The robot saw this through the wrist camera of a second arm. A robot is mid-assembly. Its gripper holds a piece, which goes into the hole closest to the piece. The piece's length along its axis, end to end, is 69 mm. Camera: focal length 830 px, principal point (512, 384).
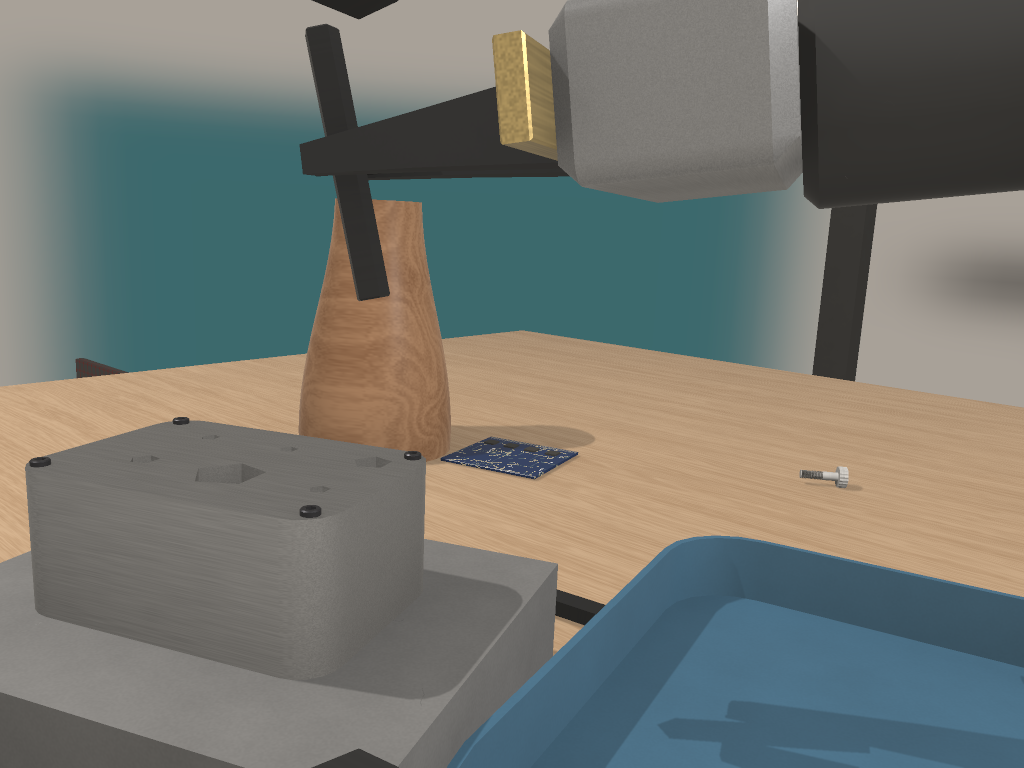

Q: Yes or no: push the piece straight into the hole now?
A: No. Swing the piece's upper end 12 degrees right and 6 degrees closer to the camera, pivoting on its tip. Then push it straight in.

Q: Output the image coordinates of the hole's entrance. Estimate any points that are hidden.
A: (372, 462)

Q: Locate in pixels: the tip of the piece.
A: (373, 298)

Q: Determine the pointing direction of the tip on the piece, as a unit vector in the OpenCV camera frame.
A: [0.17, 0.98, 0.12]

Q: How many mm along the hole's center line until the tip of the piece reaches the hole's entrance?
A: 44.9 mm

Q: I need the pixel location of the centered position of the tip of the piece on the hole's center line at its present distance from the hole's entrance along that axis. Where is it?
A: (374, 299)

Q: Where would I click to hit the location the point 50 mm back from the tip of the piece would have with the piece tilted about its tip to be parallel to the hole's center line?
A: (375, 101)

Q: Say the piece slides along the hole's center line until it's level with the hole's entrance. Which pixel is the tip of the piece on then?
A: (371, 461)
